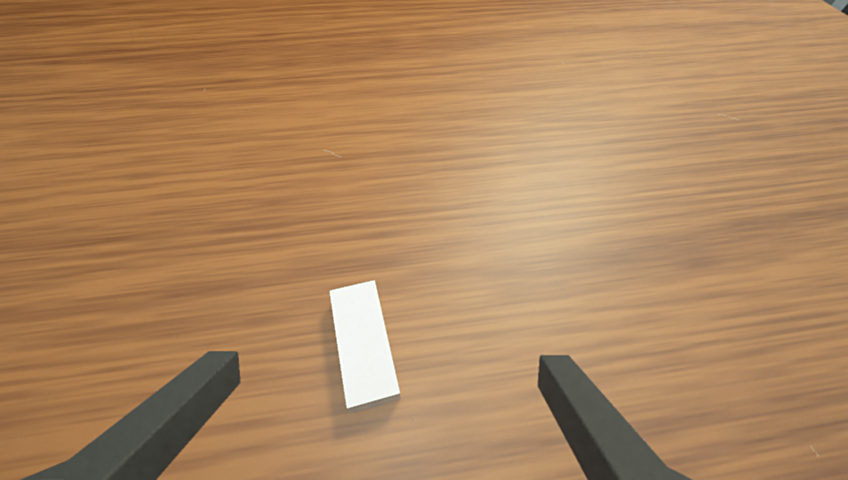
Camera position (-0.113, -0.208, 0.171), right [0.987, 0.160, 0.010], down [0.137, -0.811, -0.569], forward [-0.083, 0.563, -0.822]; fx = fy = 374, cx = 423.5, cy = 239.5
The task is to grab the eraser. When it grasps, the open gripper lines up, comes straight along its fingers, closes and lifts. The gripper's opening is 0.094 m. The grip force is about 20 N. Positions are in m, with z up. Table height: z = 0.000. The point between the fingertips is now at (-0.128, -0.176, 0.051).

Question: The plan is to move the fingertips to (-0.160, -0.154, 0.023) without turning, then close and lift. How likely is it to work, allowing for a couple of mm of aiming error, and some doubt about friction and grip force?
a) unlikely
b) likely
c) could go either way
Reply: a

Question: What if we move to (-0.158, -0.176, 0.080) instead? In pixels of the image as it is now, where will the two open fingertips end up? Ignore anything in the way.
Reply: (83, 316) and (448, 320)
